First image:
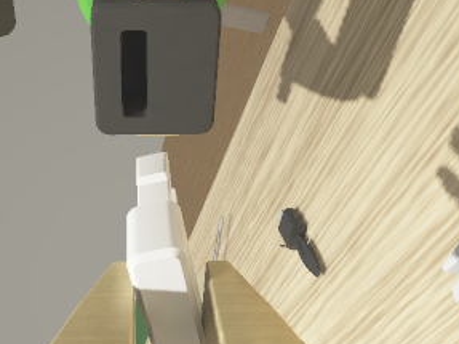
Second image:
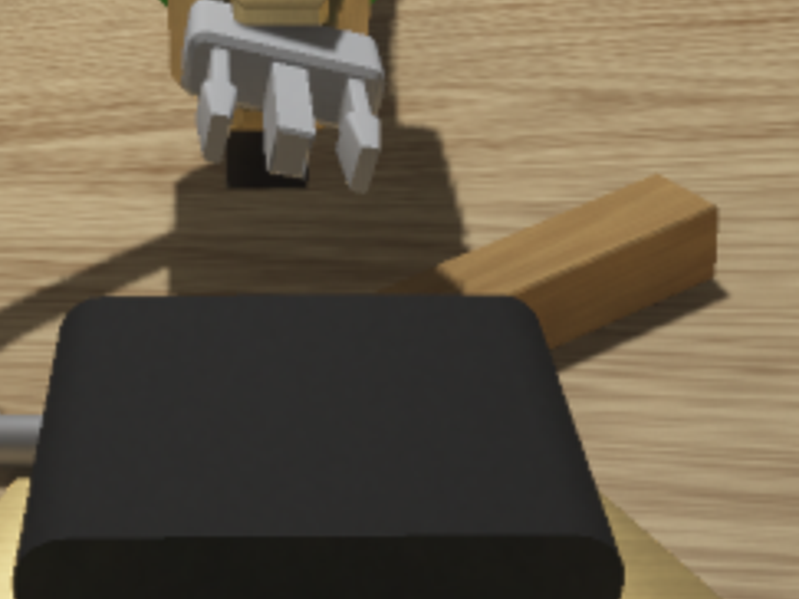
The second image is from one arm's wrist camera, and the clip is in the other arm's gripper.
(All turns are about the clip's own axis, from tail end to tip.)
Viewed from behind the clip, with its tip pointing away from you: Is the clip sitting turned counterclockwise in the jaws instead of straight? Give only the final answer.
yes

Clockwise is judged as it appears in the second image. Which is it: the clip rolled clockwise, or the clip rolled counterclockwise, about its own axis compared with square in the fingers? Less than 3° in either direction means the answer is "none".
clockwise

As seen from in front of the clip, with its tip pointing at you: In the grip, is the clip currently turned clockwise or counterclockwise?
clockwise

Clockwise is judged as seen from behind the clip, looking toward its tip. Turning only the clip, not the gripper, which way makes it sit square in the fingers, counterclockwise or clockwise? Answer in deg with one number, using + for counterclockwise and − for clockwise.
-13
